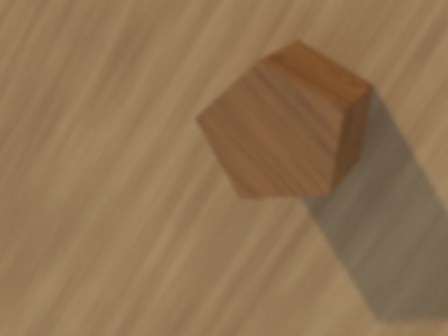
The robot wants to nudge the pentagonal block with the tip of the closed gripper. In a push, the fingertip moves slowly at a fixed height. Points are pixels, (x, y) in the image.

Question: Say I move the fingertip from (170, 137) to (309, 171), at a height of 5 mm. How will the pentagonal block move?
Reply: It slides, and turns counterclockwise by about 40° (seen from above).
